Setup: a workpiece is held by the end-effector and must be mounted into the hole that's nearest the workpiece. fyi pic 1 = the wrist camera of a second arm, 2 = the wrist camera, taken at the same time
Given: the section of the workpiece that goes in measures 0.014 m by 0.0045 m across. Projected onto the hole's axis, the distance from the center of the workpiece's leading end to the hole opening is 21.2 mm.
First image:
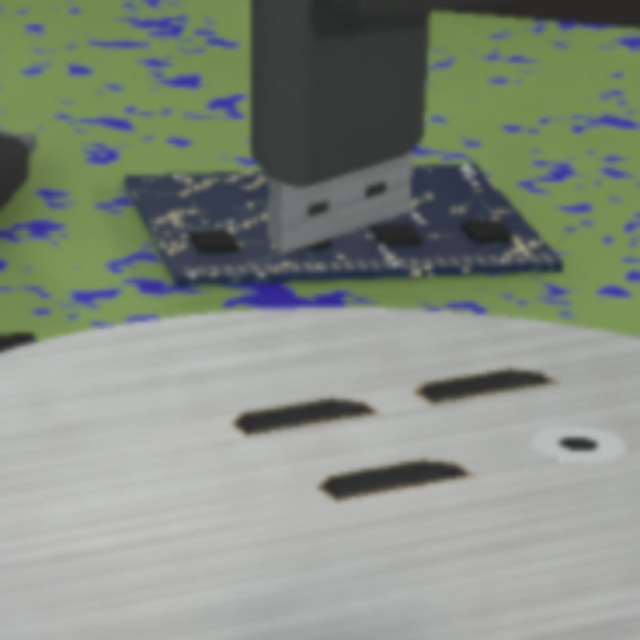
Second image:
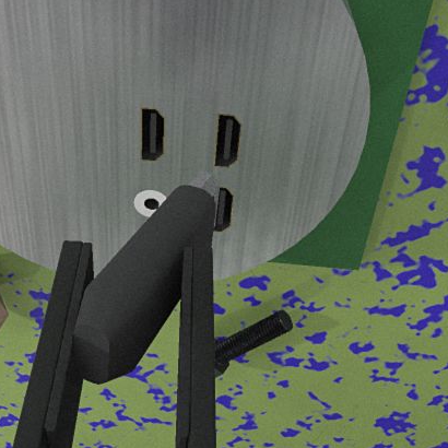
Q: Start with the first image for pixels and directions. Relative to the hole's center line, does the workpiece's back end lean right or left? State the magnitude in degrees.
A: Left, 1°
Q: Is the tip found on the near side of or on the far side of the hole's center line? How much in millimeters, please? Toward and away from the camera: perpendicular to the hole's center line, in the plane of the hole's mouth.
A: Near side, 2.5 mm
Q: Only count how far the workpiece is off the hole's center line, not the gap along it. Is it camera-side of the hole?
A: Yes.
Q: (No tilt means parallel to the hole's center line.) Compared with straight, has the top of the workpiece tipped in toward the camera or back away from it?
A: It has tipped 20 degrees in toward the camera.
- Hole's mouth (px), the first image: (300, 415)
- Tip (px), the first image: (334, 221)
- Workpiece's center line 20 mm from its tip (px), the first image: (339, 50)
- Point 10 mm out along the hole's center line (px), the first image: (304, 320)
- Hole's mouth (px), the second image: (227, 141)
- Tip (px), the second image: (207, 202)
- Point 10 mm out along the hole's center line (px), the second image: (226, 167)
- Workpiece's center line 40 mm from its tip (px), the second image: (120, 316)
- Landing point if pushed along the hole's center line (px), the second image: (212, 144)
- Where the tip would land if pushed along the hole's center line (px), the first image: (326, 425)
